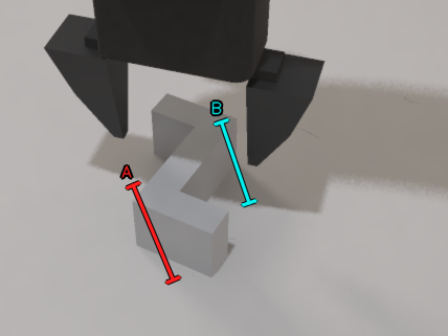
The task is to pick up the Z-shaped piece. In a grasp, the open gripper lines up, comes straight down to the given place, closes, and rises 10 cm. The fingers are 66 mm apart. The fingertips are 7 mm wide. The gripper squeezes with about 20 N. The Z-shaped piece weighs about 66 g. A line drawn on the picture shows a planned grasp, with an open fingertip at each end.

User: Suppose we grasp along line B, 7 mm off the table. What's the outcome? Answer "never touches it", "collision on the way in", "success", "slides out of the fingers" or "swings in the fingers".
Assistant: slides out of the fingers
